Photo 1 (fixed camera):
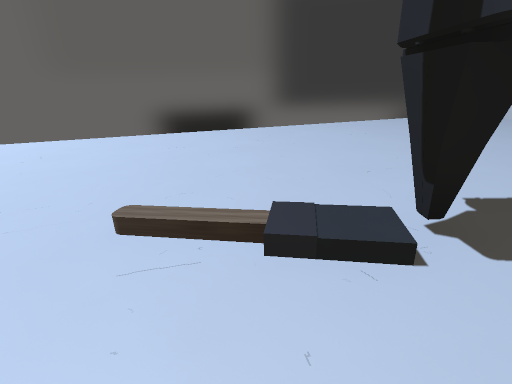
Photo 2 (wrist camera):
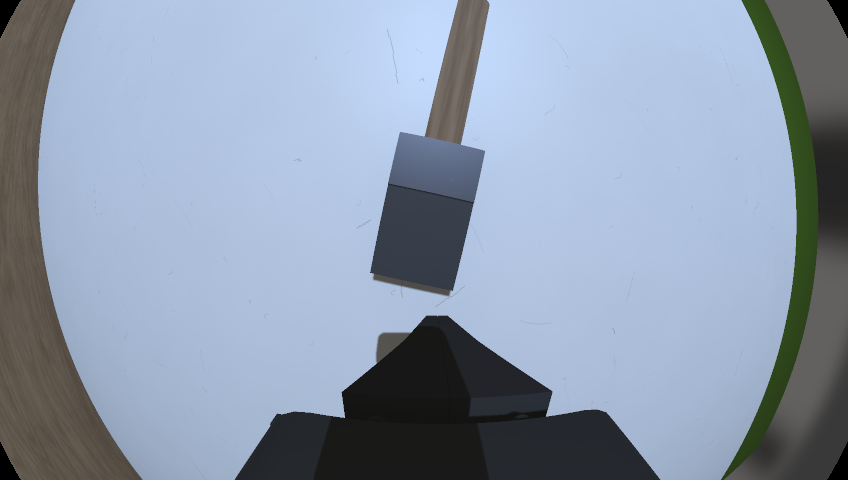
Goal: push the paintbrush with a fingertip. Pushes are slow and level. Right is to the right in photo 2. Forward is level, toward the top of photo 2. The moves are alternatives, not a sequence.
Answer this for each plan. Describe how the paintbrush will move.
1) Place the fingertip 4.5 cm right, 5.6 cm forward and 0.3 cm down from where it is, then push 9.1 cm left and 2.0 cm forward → It slides, and turns clockwise by about 40° (seen from above).
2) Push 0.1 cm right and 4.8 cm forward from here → It slides along with almost no turn.
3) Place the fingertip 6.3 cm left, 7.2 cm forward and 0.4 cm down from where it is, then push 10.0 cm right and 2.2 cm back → It slides, and turns counterclockwise by about 40° (seen from above).
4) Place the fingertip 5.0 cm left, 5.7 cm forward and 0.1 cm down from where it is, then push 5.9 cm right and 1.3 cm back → It slides, and turns counterclockwise by about 25° (seen from above).
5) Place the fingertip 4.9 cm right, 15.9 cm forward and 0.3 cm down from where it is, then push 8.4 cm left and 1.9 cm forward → It slides, and turns counterclockwise by about 35° (seen from above).
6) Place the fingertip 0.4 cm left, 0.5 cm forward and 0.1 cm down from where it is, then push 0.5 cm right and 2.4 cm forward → It slides along with almost no turn.
